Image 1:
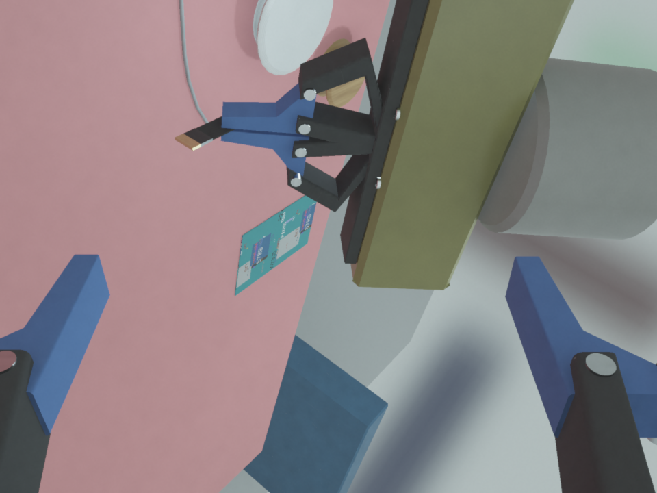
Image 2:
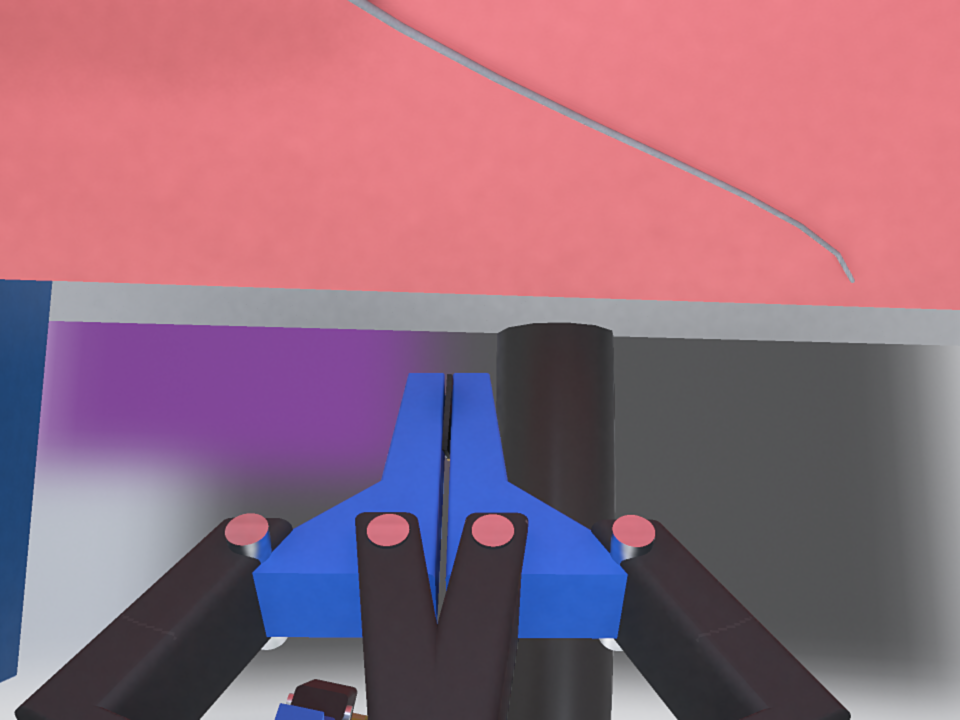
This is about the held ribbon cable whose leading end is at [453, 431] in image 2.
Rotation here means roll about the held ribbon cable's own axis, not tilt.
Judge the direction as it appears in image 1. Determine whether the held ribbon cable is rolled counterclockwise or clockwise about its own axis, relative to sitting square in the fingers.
Counterclockwise
